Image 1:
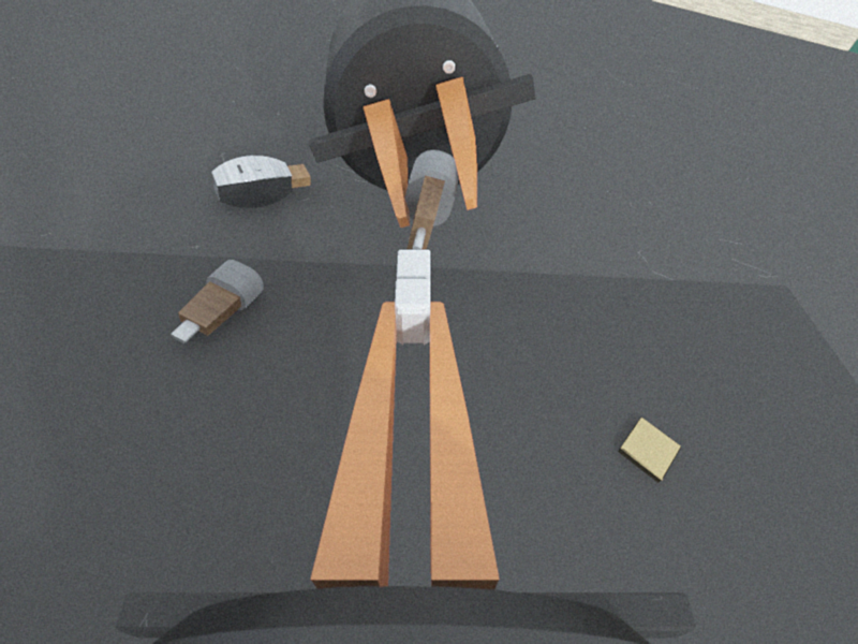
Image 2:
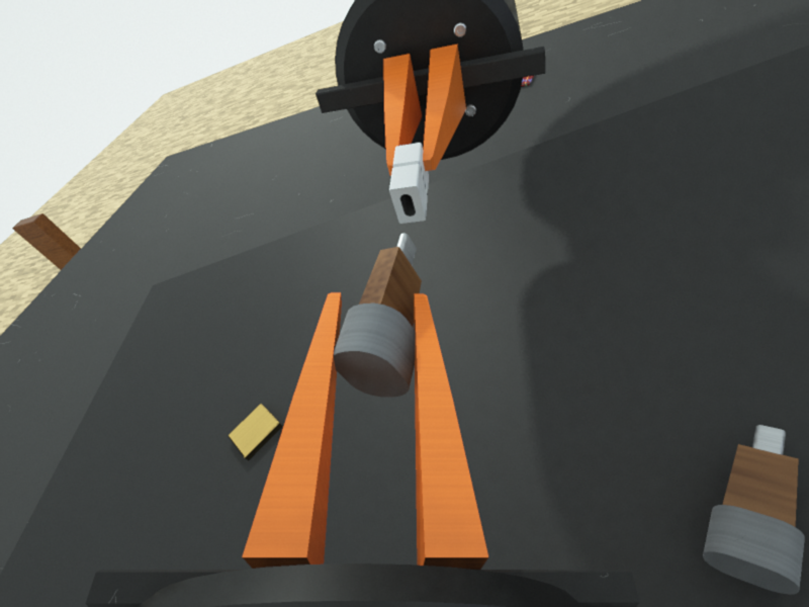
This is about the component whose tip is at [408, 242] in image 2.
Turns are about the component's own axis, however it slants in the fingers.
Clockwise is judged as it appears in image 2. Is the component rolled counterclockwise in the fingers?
Yes
